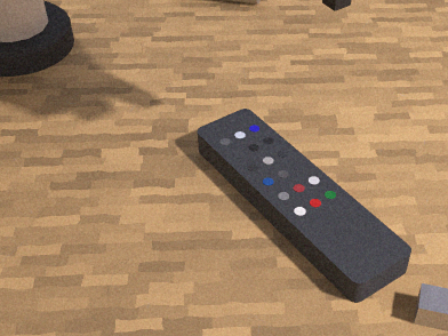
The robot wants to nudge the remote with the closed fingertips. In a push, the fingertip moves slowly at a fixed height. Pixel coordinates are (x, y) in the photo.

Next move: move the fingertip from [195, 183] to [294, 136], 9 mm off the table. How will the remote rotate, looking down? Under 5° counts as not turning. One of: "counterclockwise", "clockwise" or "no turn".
clockwise
